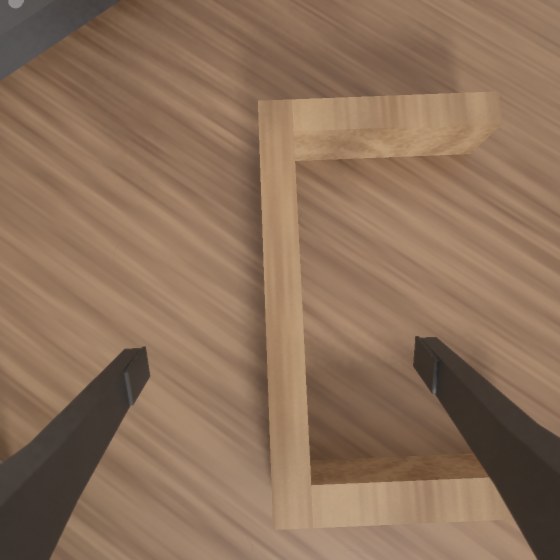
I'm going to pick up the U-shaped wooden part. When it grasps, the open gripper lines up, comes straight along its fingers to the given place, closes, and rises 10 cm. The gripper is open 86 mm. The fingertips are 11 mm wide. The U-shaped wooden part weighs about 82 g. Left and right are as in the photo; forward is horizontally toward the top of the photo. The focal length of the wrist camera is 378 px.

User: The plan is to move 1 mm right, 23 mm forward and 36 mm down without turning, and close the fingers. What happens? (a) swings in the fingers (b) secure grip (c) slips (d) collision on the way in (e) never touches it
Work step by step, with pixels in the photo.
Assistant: Open fingertips: (182, 300) and (384, 293)
Their height above the table: 14 mm
Way in: clear.
The fingers overlap it by 17 mm from their tips.
Width at the pads: 14 mm
Once gripped, the pads press on it head-on.
Weight: about 82 g
Center of mass: (344, 297)
The pads can hold that.
Answer: b

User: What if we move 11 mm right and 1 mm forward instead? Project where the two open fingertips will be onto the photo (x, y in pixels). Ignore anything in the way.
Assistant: (181, 357) and (446, 347)

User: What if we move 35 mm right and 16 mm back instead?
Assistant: (257, 412) and (527, 402)
